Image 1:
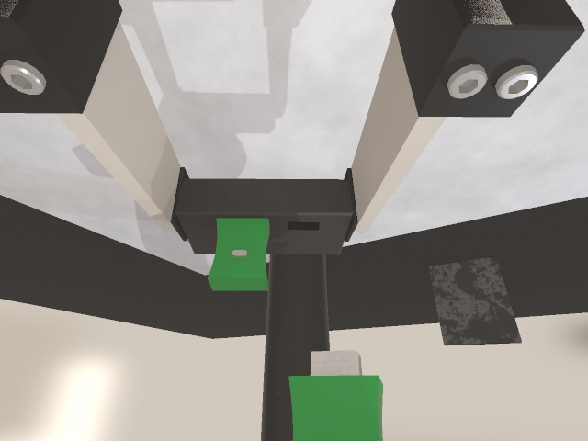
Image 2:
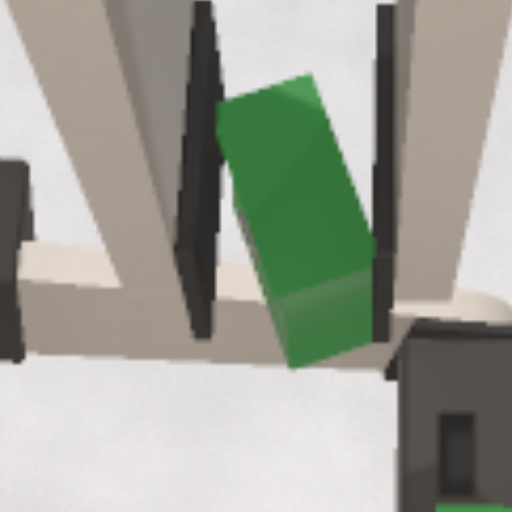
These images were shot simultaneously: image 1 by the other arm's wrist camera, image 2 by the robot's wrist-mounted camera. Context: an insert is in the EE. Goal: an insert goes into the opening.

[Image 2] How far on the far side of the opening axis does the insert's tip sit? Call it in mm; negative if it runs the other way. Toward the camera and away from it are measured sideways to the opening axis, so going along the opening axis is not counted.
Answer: 1.3
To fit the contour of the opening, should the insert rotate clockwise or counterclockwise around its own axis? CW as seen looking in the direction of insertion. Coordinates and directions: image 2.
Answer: Clockwise
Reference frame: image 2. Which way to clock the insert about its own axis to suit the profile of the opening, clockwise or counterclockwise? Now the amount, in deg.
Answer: Clockwise, 20°
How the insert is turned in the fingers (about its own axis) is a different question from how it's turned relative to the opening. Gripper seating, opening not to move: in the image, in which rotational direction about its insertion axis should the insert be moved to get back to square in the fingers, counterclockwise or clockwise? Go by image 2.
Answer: Clockwise
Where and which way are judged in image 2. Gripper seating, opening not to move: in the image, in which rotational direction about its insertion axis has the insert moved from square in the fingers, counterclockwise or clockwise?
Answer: Counterclockwise
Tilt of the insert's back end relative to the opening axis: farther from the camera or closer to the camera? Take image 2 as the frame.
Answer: Closer
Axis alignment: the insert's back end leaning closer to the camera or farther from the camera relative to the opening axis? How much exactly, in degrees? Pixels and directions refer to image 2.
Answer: Closer, 4°
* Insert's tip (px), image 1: [335, 353]
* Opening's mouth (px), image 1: [303, 226]
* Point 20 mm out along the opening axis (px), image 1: [306, 277]
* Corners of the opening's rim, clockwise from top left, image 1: [287, 222], [320, 222], [318, 229], [287, 229]
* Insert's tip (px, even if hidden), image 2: [308, 288]
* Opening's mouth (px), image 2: [457, 454]
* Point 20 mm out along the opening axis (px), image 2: [472, 409]
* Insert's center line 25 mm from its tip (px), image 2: [295, 196]
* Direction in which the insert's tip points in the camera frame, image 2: [0.00, 0.33, 0.94]
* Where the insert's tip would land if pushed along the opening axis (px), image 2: [310, 422]
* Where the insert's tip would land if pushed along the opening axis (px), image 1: [320, 190]
